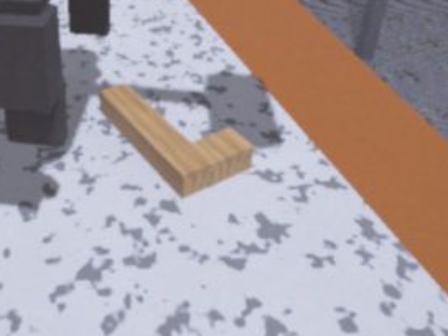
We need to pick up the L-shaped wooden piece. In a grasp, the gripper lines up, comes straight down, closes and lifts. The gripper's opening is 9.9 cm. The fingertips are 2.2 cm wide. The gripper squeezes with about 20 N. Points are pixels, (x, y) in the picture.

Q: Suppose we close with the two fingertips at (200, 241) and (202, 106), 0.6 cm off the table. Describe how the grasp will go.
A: It's held firmly, and lifts cleanly.
